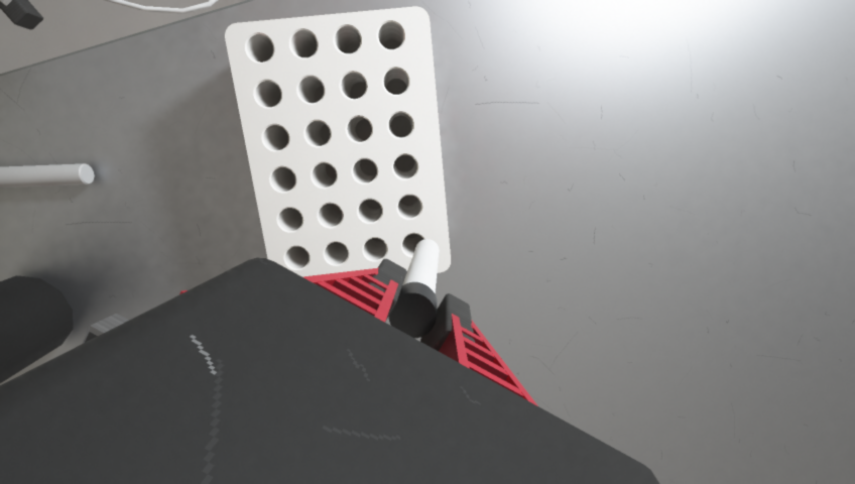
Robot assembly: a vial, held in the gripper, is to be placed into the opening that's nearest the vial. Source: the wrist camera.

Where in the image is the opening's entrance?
(413, 245)
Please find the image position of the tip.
(427, 250)
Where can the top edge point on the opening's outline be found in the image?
(413, 233)
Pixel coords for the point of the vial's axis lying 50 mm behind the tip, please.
(422, 271)
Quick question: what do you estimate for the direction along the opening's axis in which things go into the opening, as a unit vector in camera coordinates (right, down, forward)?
[-0.06, -0.24, 0.97]
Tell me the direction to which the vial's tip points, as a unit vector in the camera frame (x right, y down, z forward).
[0.05, -0.18, 0.98]
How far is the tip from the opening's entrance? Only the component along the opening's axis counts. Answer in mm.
Unclear from nearly end-on: about 8 to 36 mm. A look from the side would settle it.
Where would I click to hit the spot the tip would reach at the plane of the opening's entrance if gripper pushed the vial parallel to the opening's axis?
(425, 243)
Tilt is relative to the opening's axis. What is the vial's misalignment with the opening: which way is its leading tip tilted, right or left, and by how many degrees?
Right, 6 degrees
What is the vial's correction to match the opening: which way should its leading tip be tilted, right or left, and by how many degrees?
Left, 6 degrees
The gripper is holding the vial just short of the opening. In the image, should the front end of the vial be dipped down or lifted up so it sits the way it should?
up
